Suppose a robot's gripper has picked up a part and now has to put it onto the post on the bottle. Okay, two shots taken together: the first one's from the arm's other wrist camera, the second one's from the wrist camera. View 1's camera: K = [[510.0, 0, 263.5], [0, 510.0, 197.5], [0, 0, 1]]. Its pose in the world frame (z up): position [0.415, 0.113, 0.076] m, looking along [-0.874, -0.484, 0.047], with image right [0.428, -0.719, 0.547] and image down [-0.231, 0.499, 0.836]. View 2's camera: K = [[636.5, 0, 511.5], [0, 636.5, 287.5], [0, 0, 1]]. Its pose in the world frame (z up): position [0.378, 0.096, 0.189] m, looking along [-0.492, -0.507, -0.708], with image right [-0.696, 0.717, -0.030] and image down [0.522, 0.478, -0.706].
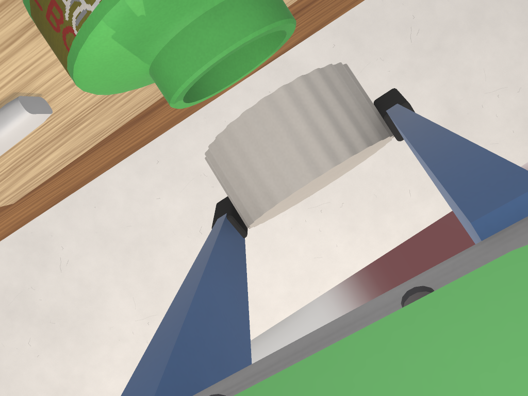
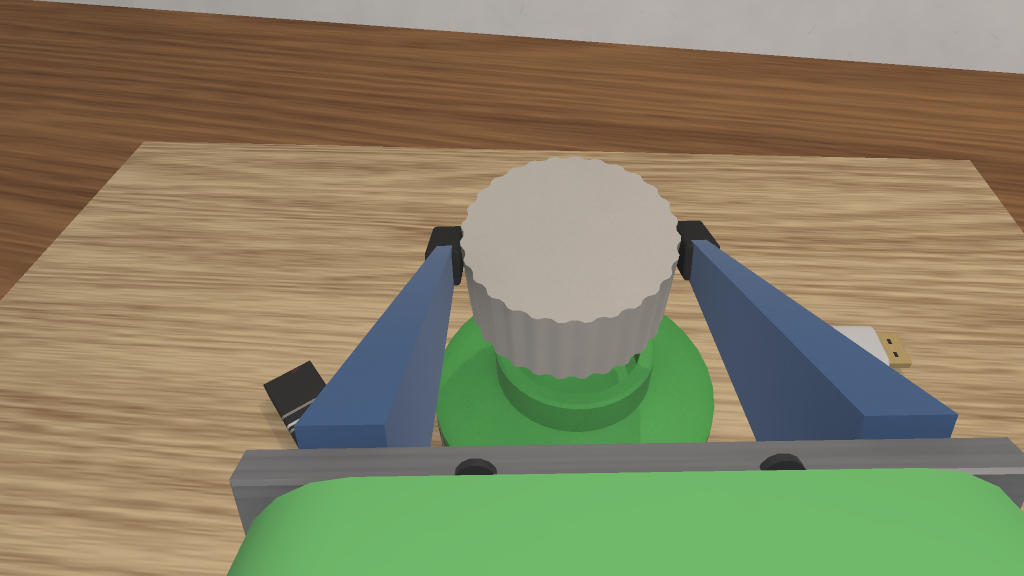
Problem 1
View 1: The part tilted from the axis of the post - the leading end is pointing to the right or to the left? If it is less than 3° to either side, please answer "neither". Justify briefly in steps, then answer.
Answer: Leading end at [276, 115]
20 mm back along its center line: [311, 169]
If it were straight, that would be at [311, 169]
The difference has a component of 0.5 px to the left
At about 3.22 px/mm, that's 0.5 / 3.22 = 0.2 mm
Its back end leans asin(0.2 / 20) = 1° that way, so its leading end points to the right
Answer: neither
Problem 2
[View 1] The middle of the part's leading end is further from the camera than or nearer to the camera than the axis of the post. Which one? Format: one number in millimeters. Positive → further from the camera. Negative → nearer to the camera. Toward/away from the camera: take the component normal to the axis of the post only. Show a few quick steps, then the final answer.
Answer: View 1: leading end at [276, 115], post at [235, 68]
View 2: leading end at [566, 293], post at [574, 340]
Let g be the gap along the axis, d the offset away from view 1's camera, and s the offset to the right in view 1
s ≈ 2.9 mm
In view 1 it looks 19.1 mm out along the axis: 0.98 g + 0.19 d = 19.1
In view 2 it looks 12.6 mm out along the axis: 0.65 g + 0.76 d + 0.04 s = 12.6
Solving: g = 19.5 mm, d = -0.3 mm
Answer: -0.3
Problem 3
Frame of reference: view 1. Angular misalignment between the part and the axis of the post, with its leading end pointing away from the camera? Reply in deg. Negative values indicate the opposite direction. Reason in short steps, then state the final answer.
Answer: If it were straight, the part would be seen about 86° from end-on
It's seen about 77° from end-on
Its back end leans 86 - 77 = 9° nearer to the camera, so its leading end points further from the camera
Answer: +9
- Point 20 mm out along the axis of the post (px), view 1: [270, 122]
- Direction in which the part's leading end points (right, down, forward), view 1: [-0.53, -0.84, 0.10]
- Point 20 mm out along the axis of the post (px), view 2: [577, 292]
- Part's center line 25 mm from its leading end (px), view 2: [569, 232]
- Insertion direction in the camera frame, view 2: [0.03, 0.71, 0.71]
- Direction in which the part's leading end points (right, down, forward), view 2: [0.05, 0.59, 0.81]
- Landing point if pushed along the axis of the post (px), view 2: [564, 339]
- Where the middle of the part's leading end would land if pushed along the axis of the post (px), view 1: [242, 62]
